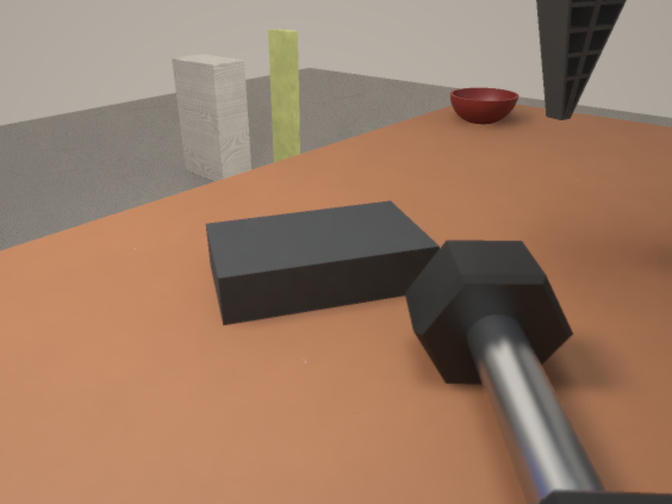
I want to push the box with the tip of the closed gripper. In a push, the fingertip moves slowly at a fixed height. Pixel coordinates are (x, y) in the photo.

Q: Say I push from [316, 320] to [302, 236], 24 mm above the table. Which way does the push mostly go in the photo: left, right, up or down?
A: up

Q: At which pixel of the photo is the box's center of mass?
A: [316, 256]

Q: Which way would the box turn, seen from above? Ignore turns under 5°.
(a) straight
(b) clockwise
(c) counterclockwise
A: b
